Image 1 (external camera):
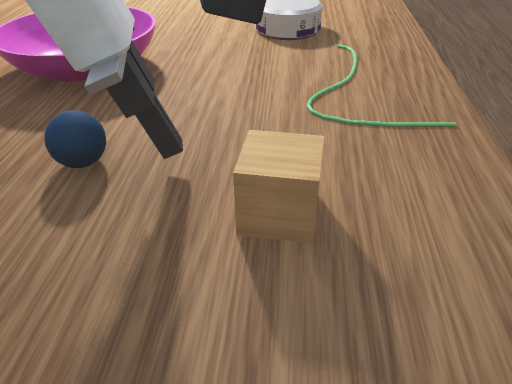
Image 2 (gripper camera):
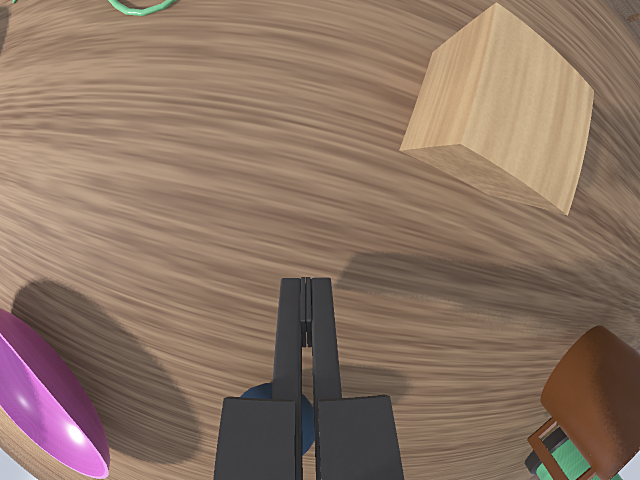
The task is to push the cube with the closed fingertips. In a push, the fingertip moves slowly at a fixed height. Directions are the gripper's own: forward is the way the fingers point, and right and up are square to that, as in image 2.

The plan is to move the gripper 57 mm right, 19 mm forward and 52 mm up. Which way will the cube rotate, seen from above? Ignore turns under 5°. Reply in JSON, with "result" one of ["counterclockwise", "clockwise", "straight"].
{"result": "straight"}
